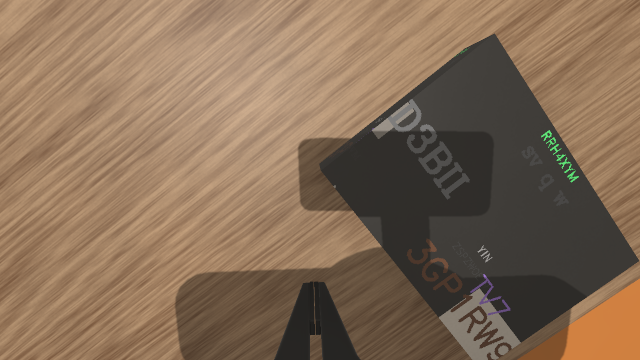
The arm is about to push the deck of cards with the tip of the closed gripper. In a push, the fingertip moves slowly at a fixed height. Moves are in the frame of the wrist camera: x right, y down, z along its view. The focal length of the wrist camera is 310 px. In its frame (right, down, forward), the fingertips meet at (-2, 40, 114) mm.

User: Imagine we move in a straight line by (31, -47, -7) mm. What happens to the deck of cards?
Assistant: It slides, and turns clockwise by about 30° (seen from above).

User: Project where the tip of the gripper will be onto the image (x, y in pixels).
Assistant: (403, 157)
